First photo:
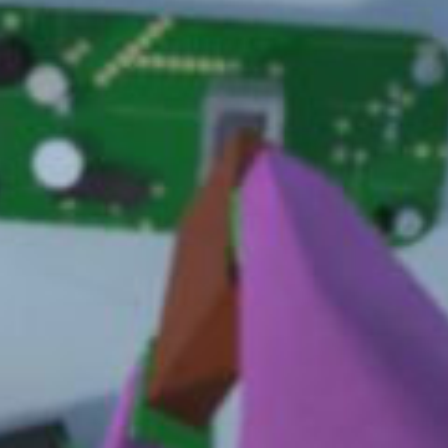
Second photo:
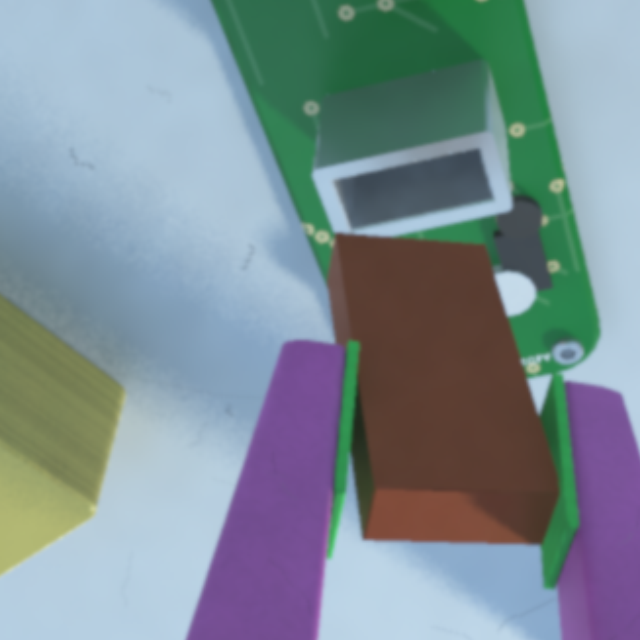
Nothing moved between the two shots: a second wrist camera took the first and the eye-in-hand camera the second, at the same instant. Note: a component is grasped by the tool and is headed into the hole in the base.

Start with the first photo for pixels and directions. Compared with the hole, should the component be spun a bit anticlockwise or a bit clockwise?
anticlockwise
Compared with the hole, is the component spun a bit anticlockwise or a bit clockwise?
clockwise
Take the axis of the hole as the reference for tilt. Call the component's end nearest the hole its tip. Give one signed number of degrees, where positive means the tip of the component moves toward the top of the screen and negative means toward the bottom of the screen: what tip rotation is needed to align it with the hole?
-8
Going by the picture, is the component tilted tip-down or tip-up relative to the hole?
tip-up
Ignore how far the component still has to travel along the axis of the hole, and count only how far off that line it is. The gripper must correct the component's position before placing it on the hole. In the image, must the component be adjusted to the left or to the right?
To the right
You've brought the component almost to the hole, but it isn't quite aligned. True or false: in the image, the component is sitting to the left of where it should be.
True
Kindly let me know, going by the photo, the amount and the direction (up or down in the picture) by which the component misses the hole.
Up, 1.1 mm
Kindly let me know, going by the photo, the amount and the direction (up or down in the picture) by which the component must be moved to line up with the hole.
Down, 1.1 mm
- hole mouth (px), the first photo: (239, 170)
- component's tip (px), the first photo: (229, 186)
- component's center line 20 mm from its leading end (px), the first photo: (222, 259)
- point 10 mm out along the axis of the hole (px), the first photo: (237, 189)
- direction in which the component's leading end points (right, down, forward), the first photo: [0.05, -0.42, 0.91]
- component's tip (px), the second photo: (405, 262)
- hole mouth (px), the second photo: (413, 190)
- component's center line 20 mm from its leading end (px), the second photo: (431, 375)
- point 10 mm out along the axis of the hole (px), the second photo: (412, 241)
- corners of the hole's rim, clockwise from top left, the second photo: (332, 181), (478, 148), (493, 200), (351, 230)
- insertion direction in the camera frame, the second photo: [-0.01, -0.64, 0.76]
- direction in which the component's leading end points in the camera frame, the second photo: [-0.15, -0.60, 0.78]
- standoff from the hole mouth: 12.2 mm
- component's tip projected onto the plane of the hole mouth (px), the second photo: (407, 199)
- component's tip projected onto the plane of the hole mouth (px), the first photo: (233, 163)
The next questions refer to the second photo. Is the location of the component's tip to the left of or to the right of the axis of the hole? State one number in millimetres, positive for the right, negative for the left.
-0.7
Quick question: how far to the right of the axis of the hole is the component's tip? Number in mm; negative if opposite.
-0.7
